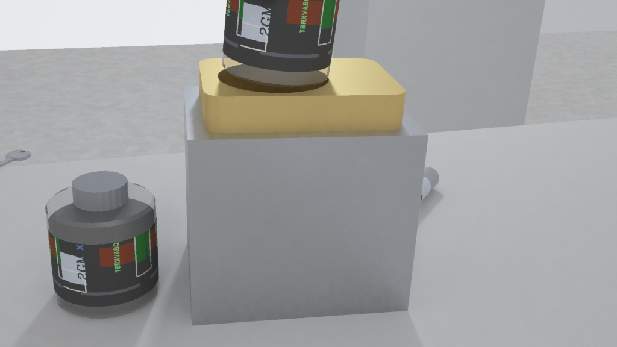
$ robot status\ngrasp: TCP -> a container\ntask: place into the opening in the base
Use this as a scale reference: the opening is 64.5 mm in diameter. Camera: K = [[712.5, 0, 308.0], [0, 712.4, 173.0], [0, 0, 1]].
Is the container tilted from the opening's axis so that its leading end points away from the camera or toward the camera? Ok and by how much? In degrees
Away, 1°
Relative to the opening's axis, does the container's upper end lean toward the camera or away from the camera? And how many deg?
Toward, 1°
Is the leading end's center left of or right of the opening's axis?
Right
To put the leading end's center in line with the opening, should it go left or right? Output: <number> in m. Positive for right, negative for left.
-0.001
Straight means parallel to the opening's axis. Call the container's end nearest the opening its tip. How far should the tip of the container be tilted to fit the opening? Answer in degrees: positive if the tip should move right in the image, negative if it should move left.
+5°
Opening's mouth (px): (273, 76)
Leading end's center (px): (275, 71)
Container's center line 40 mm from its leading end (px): (282, 2)
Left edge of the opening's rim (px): (217, 74)
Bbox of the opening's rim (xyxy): [217, 62, 328, 92]
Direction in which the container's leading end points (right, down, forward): [-0.13, 0.91, 0.40]
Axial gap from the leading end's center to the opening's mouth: 0.003 m
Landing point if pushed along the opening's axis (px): (275, 75)
